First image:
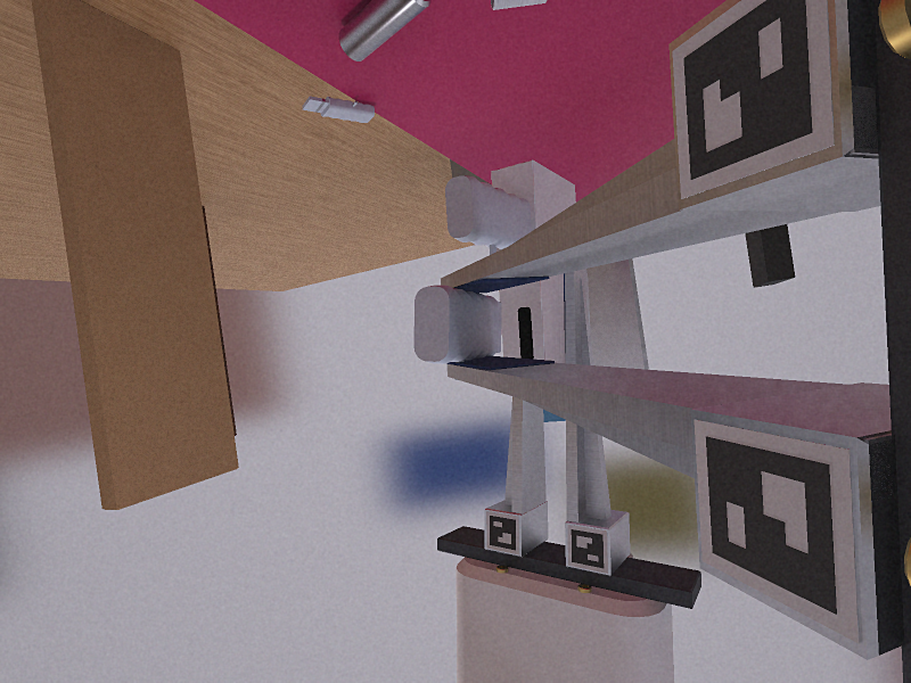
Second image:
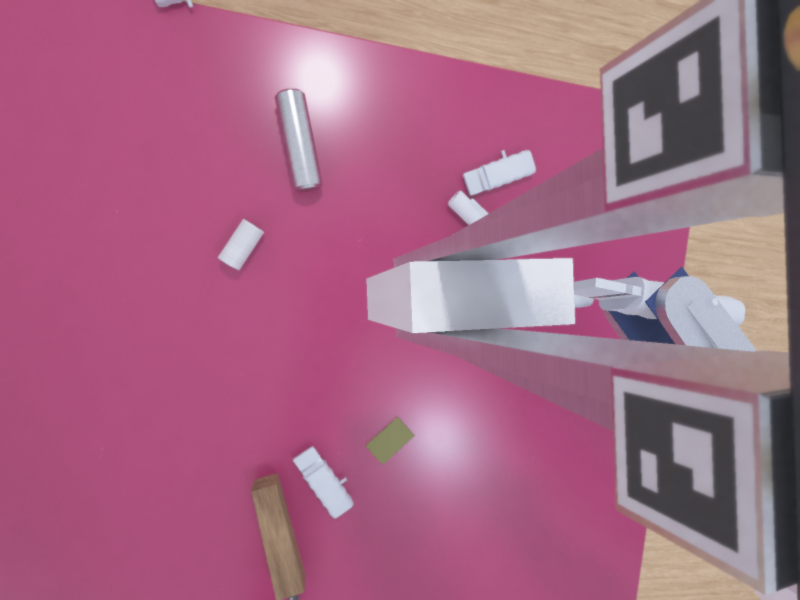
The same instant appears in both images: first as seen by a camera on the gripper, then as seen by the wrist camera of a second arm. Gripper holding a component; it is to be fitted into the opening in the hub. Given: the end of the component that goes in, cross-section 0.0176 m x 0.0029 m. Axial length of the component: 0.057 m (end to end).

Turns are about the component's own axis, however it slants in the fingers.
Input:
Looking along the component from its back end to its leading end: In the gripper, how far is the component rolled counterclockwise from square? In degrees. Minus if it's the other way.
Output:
-4
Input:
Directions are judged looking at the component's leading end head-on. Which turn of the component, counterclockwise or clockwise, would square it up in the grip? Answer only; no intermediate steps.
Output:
Clockwise
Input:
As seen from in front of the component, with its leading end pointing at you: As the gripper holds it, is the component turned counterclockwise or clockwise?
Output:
Counterclockwise
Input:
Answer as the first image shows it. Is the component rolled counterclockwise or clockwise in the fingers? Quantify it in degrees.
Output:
Clockwise, 4°
